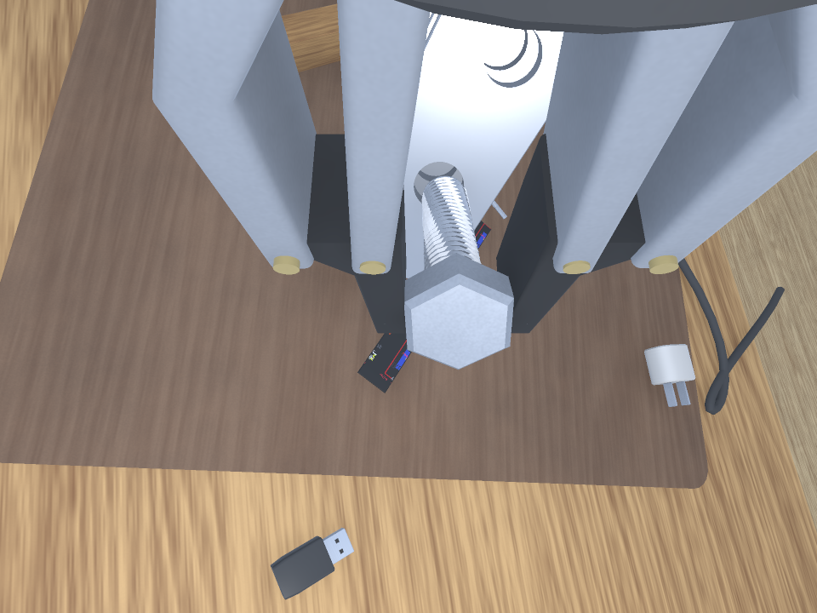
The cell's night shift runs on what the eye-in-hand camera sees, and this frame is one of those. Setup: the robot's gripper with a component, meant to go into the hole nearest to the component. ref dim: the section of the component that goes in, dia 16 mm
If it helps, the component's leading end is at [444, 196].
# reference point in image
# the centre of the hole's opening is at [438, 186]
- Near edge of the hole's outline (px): [436, 161]
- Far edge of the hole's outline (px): [441, 208]
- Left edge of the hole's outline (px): [414, 189]
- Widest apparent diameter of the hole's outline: 50 px
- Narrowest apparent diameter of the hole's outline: 47 px
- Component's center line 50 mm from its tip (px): [452, 273]
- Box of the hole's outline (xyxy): [413, 161, 463, 209]
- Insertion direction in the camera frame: [0.01, -0.59, 0.80]
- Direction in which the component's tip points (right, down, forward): [0.01, -0.59, 0.80]
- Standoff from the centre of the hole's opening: 1.5 mm
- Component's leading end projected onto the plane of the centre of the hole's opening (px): [444, 194]
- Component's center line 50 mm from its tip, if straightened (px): [452, 273]

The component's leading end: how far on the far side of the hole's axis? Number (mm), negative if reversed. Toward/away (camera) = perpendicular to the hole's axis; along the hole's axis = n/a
+3.4

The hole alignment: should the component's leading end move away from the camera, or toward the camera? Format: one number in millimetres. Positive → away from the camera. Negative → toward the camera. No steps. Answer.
-3.4
